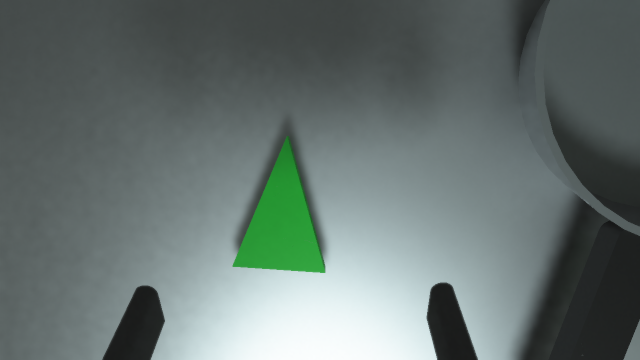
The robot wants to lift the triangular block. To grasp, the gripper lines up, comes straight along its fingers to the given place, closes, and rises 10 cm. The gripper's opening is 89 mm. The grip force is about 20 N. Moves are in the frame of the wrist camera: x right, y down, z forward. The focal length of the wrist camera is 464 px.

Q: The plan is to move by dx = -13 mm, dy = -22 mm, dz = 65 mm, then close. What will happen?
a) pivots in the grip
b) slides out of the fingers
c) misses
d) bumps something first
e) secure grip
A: e

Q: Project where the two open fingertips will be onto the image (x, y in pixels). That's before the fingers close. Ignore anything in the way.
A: (182, 220) and (369, 218)

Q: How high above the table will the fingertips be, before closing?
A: 9 mm

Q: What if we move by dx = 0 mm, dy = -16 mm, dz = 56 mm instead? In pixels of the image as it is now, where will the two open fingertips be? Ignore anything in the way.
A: (204, 237) and (399, 235)

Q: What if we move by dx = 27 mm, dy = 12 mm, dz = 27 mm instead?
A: (255, 316) and (481, 314)

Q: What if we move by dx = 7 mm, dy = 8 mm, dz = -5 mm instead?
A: (178, 332) and (453, 330)

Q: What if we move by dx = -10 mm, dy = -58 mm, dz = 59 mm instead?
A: (183, 146) and (375, 143)

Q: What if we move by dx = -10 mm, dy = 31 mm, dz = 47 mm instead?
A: (176, 345) and (379, 344)

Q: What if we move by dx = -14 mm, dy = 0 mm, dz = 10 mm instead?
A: (133, 296) and (382, 294)

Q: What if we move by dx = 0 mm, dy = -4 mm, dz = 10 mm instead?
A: (171, 286) and (421, 283)
